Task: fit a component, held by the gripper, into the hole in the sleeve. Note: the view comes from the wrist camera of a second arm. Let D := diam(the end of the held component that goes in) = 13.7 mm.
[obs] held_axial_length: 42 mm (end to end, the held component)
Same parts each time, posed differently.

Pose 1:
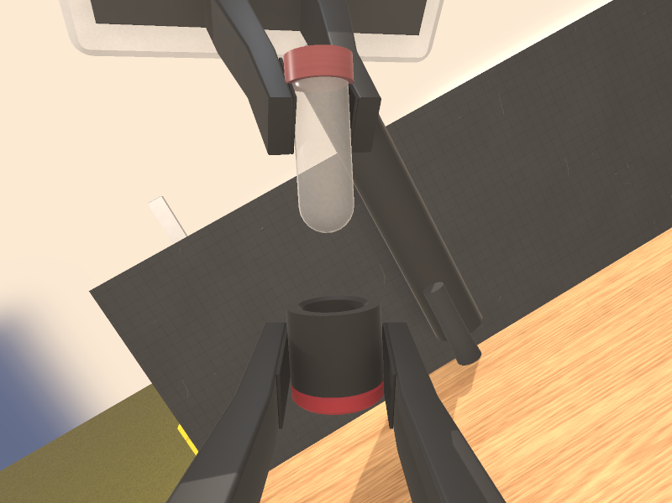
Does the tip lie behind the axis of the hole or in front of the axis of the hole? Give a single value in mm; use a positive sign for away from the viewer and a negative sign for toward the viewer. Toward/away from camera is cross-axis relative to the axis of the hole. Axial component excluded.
0.7
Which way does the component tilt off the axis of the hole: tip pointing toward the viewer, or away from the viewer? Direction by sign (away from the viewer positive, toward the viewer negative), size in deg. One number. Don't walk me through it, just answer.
0
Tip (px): [328, 232]
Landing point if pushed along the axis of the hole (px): [332, 302]
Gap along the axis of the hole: 17.9 mm

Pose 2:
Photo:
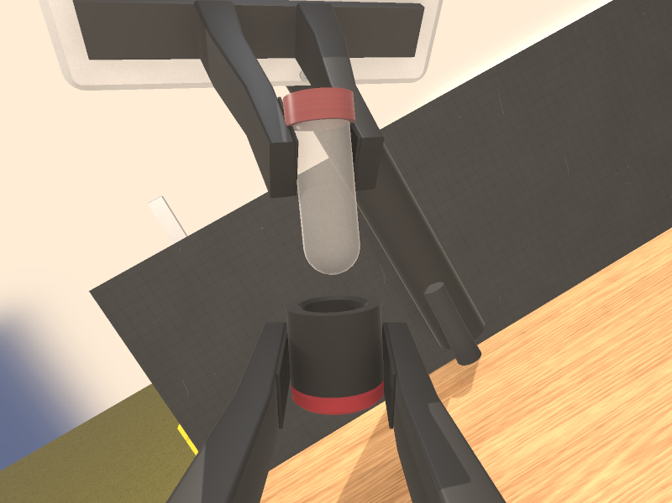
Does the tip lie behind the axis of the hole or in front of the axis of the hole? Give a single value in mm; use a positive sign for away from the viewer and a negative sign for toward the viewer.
-2.8
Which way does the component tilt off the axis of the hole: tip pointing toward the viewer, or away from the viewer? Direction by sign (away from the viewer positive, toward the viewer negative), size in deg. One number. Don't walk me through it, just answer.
-1
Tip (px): [334, 273]
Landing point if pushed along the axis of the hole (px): [336, 305]
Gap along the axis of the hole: 8.0 mm

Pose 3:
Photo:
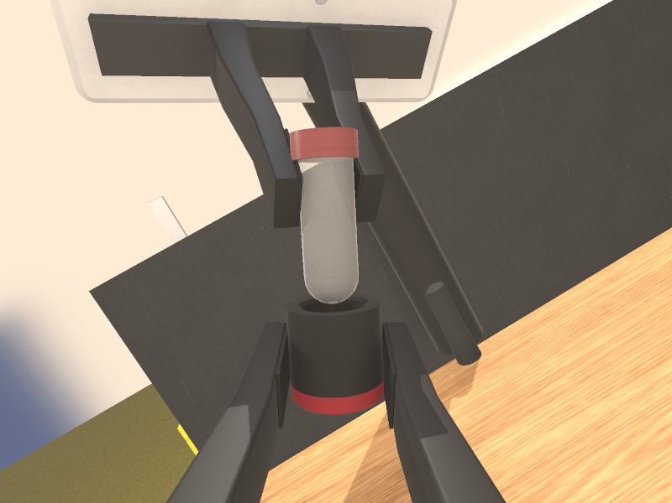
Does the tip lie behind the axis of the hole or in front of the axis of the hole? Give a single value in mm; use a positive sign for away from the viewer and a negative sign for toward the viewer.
0.3
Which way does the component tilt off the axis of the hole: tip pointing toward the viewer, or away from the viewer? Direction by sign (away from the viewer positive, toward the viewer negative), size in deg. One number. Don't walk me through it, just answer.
0
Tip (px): [332, 302]
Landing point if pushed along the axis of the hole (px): [332, 303]
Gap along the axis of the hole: 0.2 mm

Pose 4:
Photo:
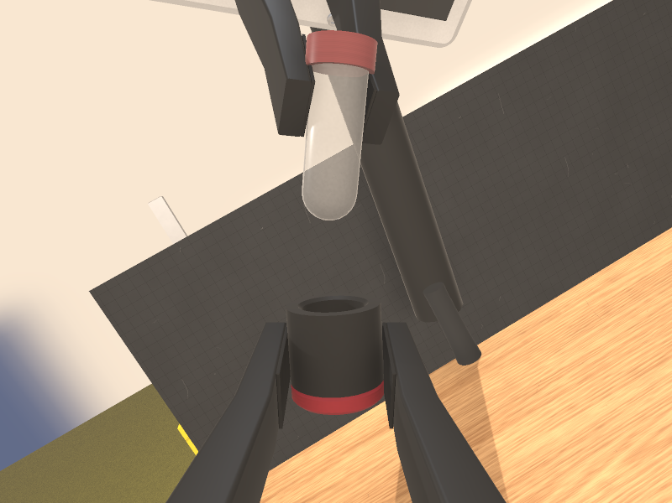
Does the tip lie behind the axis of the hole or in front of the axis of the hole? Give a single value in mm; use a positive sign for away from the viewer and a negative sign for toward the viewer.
1.8
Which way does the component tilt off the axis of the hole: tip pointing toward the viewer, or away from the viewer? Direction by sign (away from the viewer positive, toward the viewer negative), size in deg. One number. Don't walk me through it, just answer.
5
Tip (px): [327, 219]
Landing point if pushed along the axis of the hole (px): [331, 301]
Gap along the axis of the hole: 21.0 mm

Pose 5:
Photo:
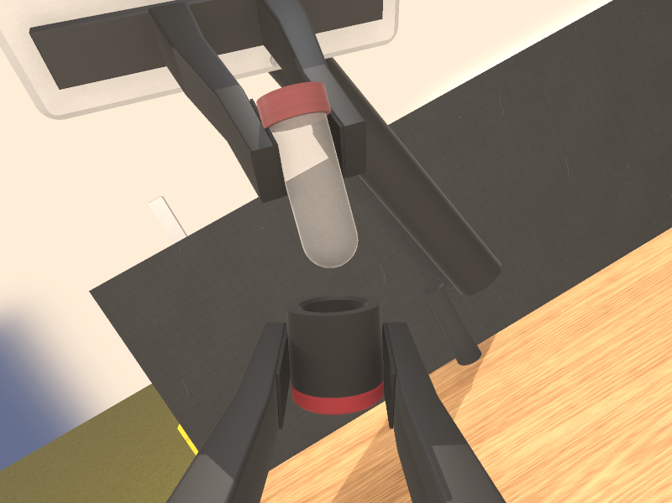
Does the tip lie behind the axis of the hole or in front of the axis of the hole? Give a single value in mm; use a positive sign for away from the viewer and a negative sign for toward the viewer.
-2.3
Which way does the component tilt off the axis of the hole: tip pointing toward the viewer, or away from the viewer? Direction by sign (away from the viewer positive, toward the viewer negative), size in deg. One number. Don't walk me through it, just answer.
0
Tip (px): [337, 266]
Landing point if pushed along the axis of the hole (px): [339, 305]
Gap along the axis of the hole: 9.7 mm
